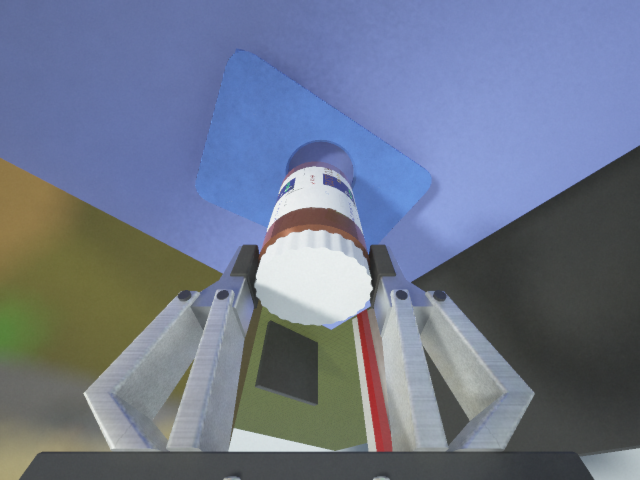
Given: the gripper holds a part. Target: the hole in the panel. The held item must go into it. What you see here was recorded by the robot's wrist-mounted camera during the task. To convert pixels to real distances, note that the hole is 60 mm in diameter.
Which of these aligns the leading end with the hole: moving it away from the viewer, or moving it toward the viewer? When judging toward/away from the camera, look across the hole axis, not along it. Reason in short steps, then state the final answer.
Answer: Leading end at (316, 196), hole at (320, 177)
Gap along the axis ≈ 29.1 mm
Pushed straight in, it lands at (316, 181)
Its miss has a component of 4.4 px away from the viewer
Scale that way ≈ 1.05 px/mm
Offset = 4.4 / 1.05 = 4.2 mm
Answer: toward
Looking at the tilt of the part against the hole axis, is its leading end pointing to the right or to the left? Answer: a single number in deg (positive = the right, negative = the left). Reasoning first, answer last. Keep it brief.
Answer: Leading end at (316, 196)
50 mm back along its center line: (315, 231)
If it were straight, that would be at (315, 231)
The difference has a component of 0.0 px to the left
At about 1.57 px/mm, that's 0.0 / 1.57 = 0.0 mm
Its rear end leans asin(0.0 / 50) = 0° that way
Answer: 0
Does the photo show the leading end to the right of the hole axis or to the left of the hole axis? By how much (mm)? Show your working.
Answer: Leading end at (316, 196), hole at (320, 177)
Gap along the axis ≈ 29.1 mm
Pushed straight in, it lands at (316, 181)
Its miss has a component of 4.1 px to the left
Scale that way ≈ 1.1 px/mm
Offset = 4.1 / 1.1 = 3.7 mm
Answer: left, 3.7 mm
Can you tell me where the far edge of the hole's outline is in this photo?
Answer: (320, 206)
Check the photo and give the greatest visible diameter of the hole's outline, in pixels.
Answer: 67 px
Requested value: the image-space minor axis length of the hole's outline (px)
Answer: 64 px
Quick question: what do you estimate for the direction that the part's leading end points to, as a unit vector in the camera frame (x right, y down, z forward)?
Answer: [0.00, -0.61, 0.79]
